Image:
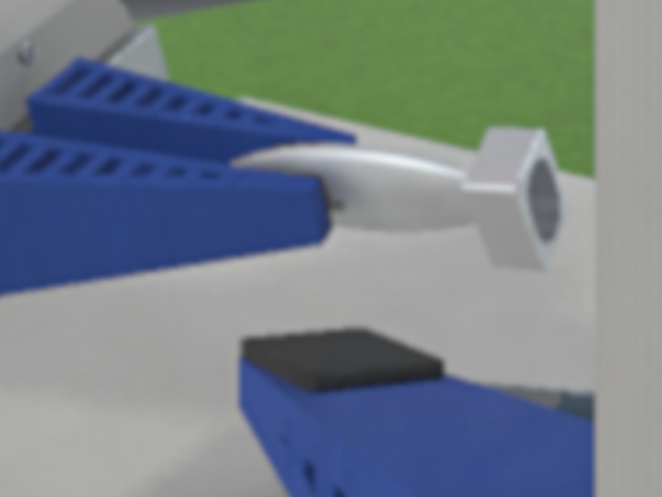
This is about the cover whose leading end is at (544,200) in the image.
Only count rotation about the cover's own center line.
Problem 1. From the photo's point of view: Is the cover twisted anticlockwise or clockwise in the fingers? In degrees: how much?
Anticlockwise, 15°
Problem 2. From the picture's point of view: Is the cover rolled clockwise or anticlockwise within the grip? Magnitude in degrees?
Anticlockwise, 15°
